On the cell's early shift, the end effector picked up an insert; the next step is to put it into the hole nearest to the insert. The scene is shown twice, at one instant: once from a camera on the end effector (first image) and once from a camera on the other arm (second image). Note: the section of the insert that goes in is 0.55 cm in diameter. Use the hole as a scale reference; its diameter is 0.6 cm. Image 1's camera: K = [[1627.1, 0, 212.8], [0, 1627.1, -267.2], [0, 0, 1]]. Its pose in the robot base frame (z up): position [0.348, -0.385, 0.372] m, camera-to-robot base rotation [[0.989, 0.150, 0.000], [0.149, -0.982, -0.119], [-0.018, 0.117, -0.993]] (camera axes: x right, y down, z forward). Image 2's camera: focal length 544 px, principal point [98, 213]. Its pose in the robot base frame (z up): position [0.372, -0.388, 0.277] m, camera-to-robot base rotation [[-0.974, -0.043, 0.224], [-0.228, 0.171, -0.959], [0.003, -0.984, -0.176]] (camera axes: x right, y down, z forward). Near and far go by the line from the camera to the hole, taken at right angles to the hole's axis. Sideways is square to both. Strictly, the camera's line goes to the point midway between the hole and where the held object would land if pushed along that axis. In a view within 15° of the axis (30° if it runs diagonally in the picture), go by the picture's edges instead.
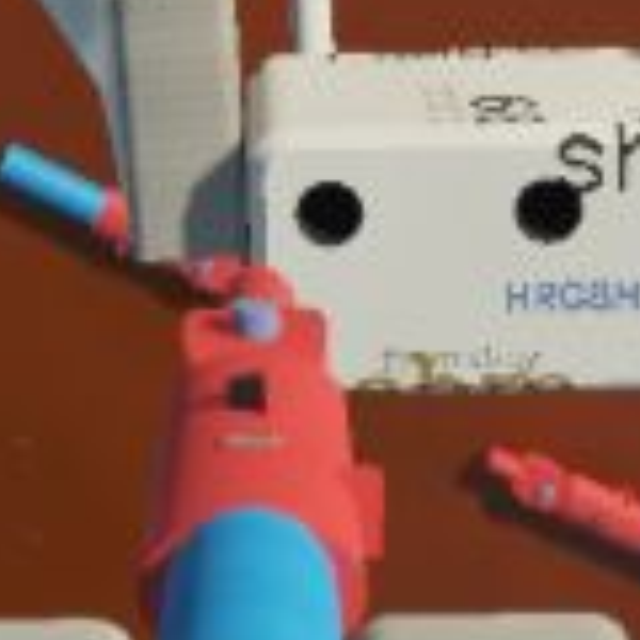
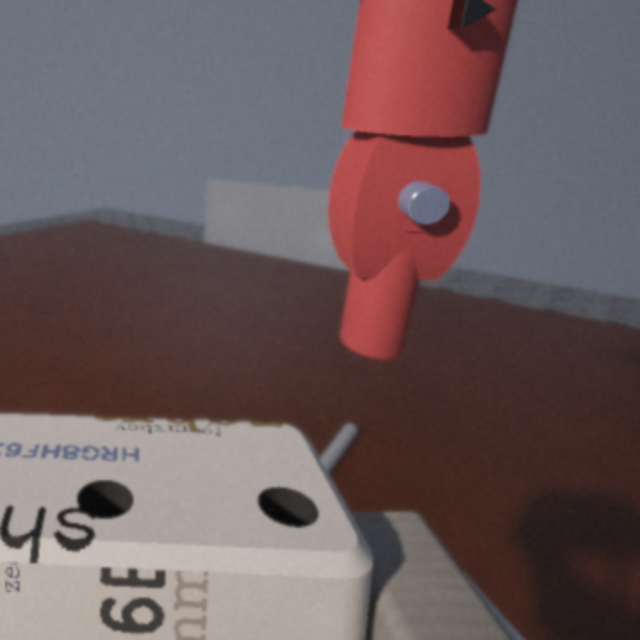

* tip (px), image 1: [258, 301]
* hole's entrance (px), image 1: [329, 214]
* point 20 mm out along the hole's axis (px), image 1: [343, 326]
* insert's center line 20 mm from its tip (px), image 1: [255, 406]
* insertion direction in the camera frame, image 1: [0.02, -0.12, 0.99]
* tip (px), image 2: [371, 343]
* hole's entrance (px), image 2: [287, 506]
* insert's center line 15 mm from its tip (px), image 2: [400, 190]
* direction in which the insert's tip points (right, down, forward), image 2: [-0.01, 0.95, 0.31]
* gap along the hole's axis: 18.6 mm
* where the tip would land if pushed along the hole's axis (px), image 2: [354, 518]
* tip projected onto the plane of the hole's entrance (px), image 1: [256, 200]
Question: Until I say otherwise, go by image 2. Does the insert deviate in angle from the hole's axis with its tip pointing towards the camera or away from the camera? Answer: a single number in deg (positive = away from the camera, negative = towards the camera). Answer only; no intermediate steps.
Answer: 7
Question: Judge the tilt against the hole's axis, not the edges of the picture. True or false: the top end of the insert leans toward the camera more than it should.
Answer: True
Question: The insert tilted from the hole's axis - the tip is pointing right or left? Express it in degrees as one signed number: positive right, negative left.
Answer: -4
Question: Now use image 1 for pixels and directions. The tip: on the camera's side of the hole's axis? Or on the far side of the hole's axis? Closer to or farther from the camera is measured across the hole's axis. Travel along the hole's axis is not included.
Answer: camera's side
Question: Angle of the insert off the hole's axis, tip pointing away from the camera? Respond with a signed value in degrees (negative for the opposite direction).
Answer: 8
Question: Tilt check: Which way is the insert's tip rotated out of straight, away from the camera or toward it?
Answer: The tip is rotated 8° away from the camera.
